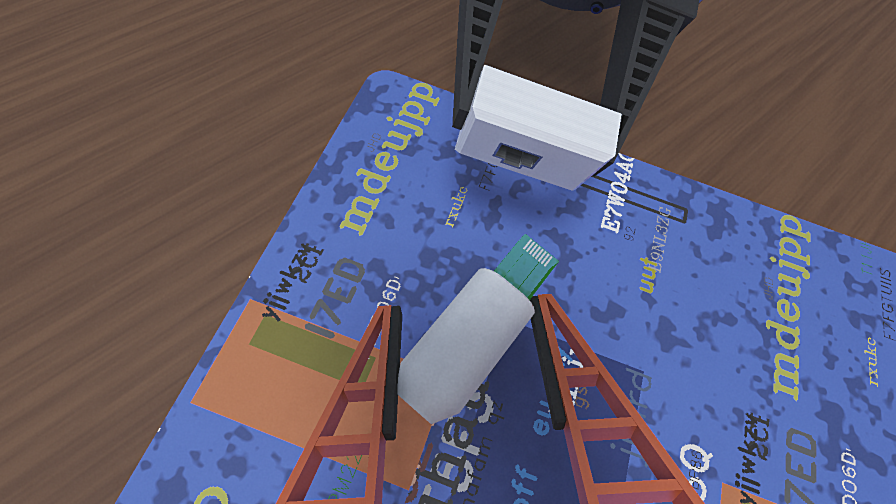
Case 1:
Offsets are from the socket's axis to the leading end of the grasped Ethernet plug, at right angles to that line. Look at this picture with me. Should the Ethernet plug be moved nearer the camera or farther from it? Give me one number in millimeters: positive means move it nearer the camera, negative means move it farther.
-2 mm

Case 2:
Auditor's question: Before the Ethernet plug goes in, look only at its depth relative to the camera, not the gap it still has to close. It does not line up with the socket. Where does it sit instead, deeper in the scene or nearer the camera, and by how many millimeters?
Nearer the camera, 2 mm

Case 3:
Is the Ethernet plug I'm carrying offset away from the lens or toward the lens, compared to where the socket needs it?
It's offset toward the lens.

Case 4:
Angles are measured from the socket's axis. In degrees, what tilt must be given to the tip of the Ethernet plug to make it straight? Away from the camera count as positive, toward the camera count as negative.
-6°

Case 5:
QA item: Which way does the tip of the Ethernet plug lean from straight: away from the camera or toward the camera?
The tip leans 6° away from the camera.

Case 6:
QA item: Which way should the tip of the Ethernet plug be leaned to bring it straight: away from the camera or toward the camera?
The tip should be leaned 6° toward the camera.

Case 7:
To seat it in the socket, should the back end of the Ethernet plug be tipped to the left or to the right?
right

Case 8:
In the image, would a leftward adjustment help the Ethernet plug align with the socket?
Yes

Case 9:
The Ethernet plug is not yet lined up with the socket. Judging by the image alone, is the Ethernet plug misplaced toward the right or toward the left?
Toward the right
